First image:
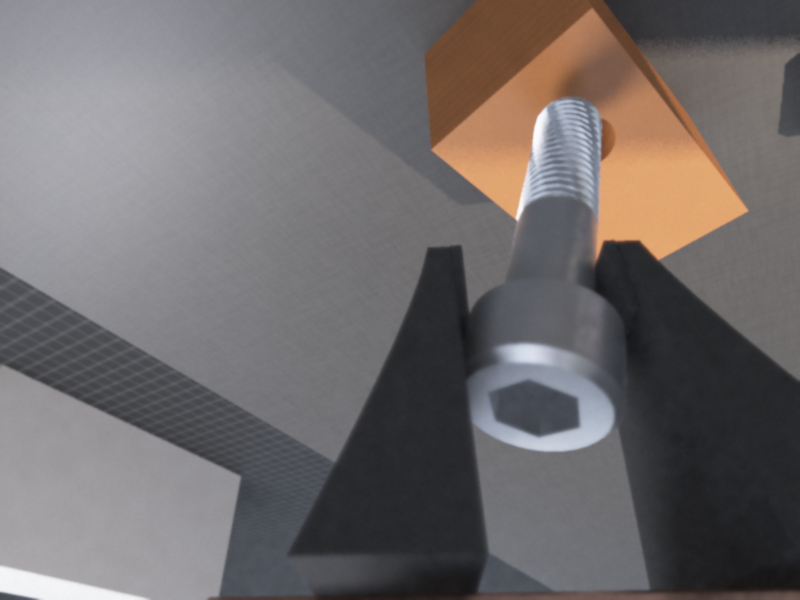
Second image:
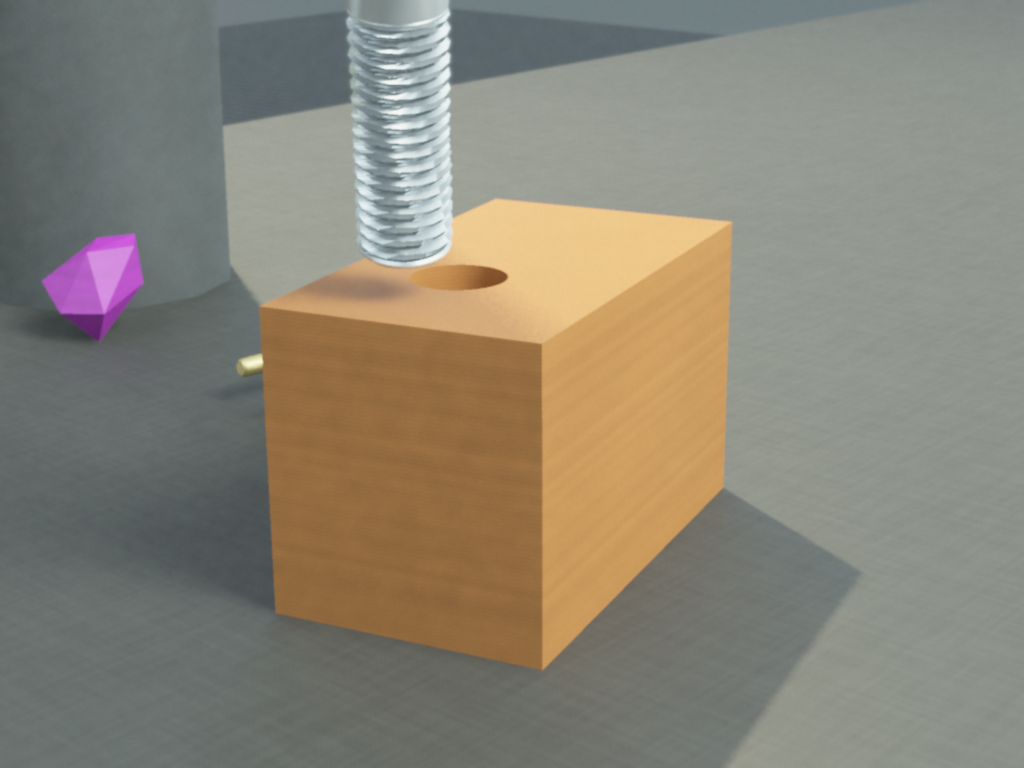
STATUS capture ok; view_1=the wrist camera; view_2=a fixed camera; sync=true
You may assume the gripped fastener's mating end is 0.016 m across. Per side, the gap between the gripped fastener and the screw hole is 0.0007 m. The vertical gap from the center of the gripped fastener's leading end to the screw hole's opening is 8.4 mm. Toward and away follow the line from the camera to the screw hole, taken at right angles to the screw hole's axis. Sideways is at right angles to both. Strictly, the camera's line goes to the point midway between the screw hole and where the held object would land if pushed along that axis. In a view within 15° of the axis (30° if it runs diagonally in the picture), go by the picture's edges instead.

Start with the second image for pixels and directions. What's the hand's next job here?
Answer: Tilt the gripped fastener's back end 16° to the far side, pivoting on its tip. Shift the gripped fastener 8.9 mm right and 11.1 mm to the far side. Then push it straight in.
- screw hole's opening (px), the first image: (583, 144)
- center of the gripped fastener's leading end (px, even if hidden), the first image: (568, 125)
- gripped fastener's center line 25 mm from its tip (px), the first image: (562, 179)
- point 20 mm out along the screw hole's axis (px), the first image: (600, 191)
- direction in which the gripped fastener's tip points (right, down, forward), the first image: [0.27, -0.69, 0.67]
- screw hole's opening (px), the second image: (458, 277)
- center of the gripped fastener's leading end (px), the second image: (405, 246)
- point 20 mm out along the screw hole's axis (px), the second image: (456, 163)
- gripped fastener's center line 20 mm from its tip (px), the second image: (401, 138)
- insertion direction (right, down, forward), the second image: [0.01, 0.95, 0.31]
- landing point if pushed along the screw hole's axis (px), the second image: (406, 295)
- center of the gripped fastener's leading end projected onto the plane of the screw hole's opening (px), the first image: (562, 107)
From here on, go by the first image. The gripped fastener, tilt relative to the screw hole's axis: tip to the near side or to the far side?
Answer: far side
